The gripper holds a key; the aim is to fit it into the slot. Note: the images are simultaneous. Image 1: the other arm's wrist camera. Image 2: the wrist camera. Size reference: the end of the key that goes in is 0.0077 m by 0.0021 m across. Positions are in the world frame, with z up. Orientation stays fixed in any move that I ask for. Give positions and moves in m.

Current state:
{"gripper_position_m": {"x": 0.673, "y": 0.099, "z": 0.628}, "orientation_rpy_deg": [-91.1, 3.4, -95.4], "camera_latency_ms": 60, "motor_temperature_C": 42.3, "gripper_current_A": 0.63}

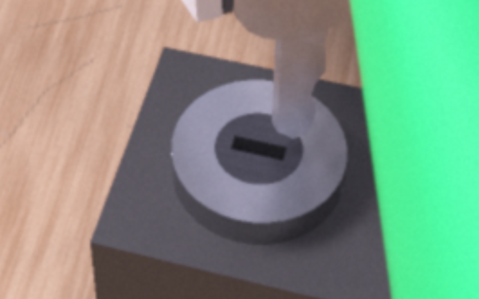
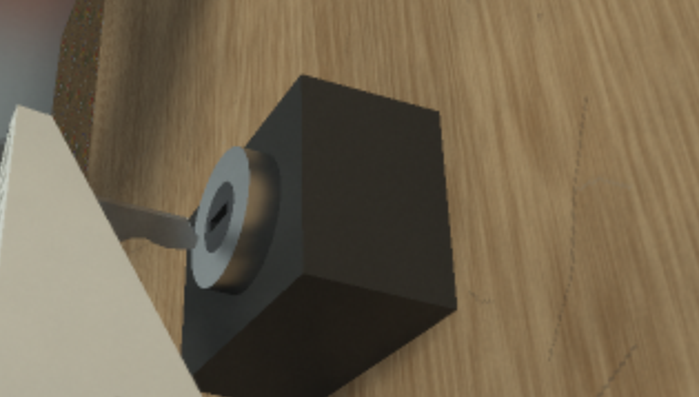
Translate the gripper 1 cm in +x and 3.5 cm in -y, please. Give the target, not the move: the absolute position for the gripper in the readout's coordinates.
{"x": 0.683, "y": 0.064, "z": 0.628}

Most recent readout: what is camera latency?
60 ms
